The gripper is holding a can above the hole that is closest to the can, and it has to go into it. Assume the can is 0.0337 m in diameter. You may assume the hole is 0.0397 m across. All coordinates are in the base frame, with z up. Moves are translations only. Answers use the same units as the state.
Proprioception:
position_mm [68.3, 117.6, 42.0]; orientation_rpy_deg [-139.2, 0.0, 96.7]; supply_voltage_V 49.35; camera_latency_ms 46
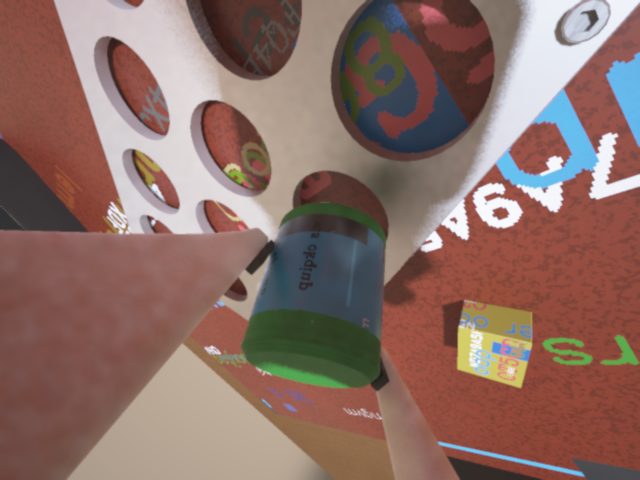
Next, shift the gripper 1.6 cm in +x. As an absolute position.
[84.3, 117.6, 42.0]
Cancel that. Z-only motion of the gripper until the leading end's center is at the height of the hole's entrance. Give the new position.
[68.3, 117.6, 26.3]
